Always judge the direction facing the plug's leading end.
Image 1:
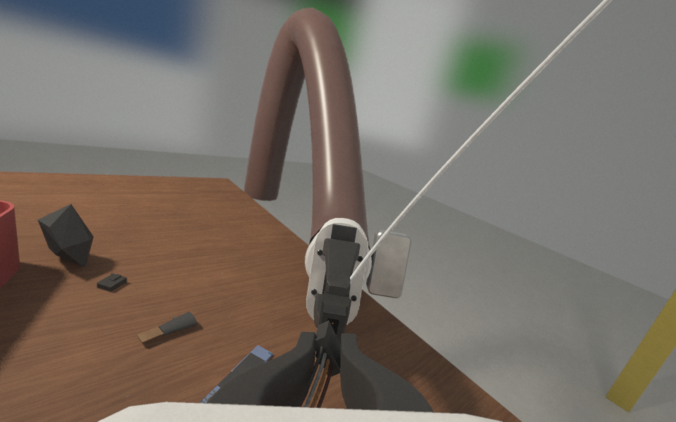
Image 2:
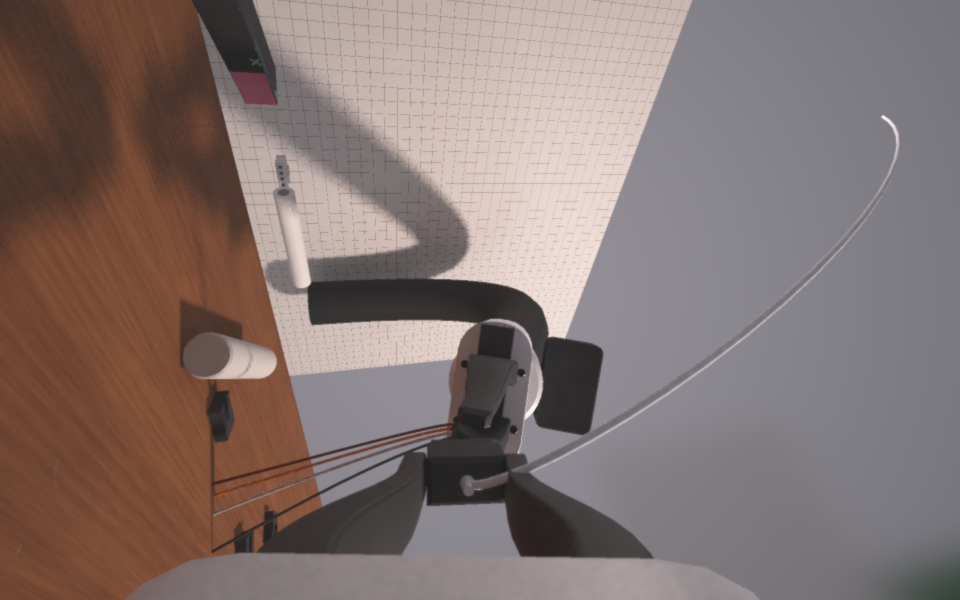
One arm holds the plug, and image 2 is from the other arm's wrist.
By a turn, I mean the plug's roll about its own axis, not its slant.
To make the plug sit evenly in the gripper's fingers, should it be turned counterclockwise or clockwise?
counterclockwise
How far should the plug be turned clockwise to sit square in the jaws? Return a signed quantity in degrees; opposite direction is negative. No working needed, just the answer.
-27.4
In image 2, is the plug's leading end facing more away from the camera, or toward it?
toward
